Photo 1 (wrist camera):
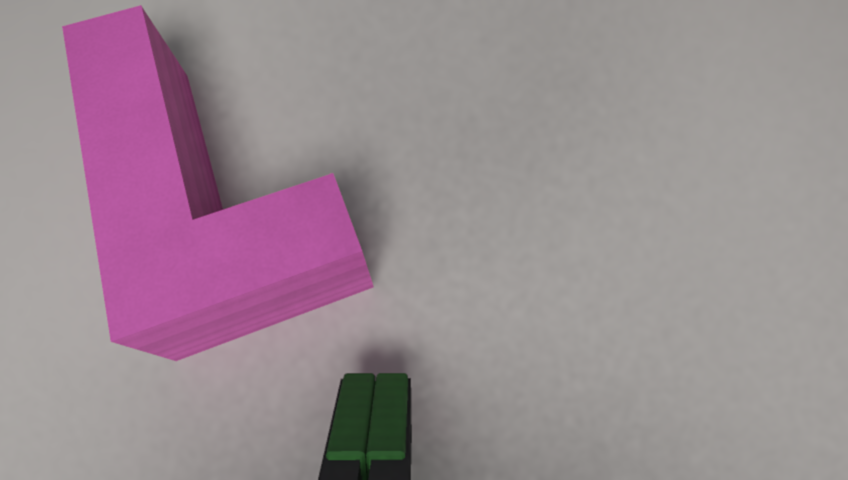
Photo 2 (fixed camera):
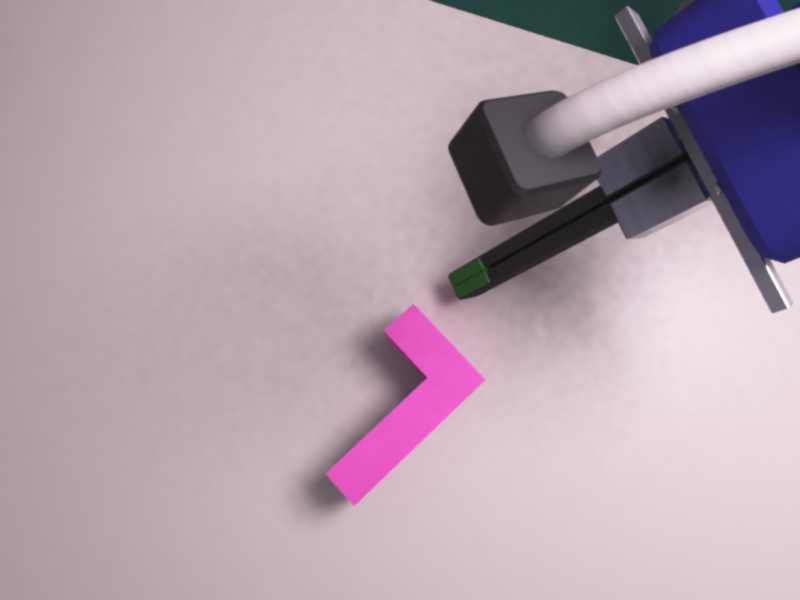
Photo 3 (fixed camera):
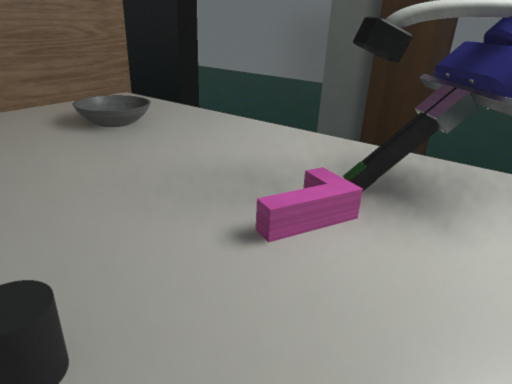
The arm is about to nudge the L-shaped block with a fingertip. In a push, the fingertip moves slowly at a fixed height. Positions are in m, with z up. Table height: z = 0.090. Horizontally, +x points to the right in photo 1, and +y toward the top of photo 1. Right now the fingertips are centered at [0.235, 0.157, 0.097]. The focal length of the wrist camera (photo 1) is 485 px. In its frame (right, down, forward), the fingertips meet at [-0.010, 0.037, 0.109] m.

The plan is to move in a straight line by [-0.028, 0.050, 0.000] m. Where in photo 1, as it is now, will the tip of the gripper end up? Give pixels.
[275, 207]

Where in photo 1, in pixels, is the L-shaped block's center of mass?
[192, 198]

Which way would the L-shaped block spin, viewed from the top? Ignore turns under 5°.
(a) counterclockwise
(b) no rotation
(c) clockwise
a

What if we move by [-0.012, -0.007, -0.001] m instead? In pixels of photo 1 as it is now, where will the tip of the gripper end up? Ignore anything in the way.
[324, 442]
